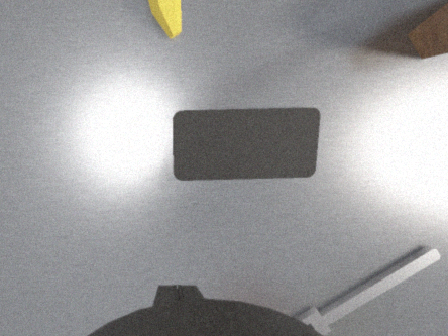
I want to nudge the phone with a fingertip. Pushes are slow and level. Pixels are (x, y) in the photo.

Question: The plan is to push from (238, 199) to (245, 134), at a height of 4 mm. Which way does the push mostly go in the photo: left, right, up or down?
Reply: up

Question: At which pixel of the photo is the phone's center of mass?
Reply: (244, 144)

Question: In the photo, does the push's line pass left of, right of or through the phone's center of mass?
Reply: Through it

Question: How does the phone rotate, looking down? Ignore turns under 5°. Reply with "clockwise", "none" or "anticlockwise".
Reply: none
